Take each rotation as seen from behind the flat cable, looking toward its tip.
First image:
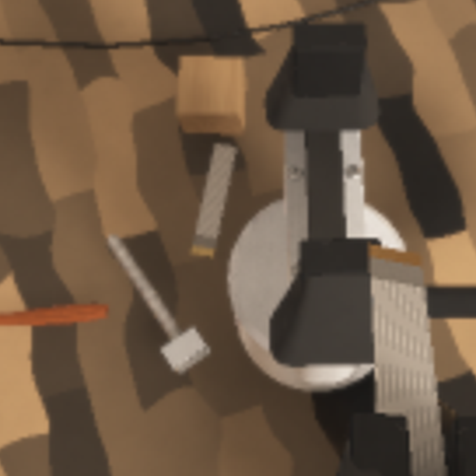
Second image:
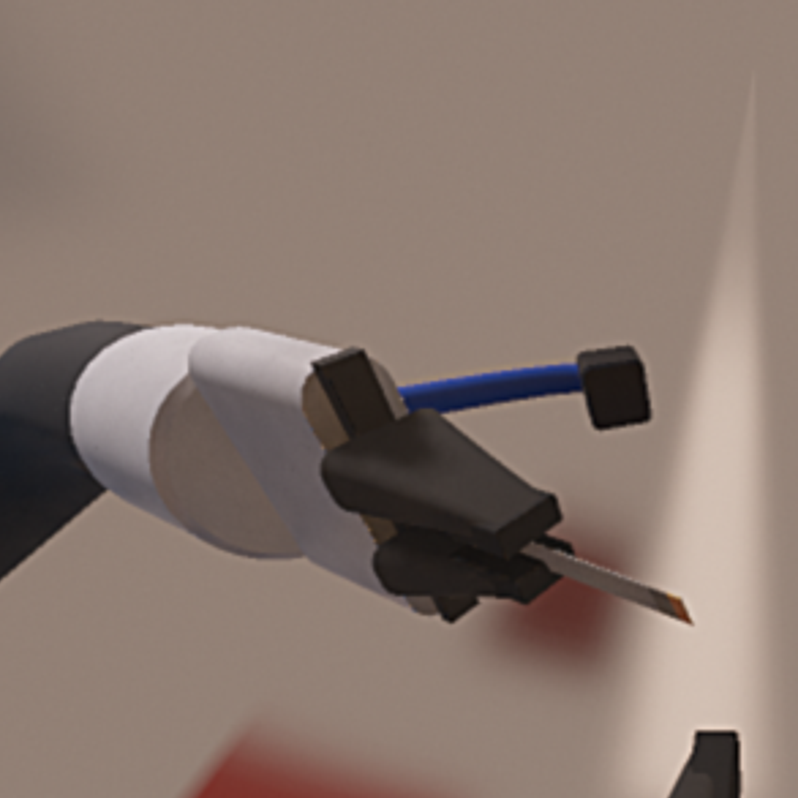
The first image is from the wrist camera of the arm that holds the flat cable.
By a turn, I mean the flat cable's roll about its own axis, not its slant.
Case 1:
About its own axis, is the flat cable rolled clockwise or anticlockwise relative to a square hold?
clockwise

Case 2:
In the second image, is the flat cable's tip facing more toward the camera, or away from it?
toward
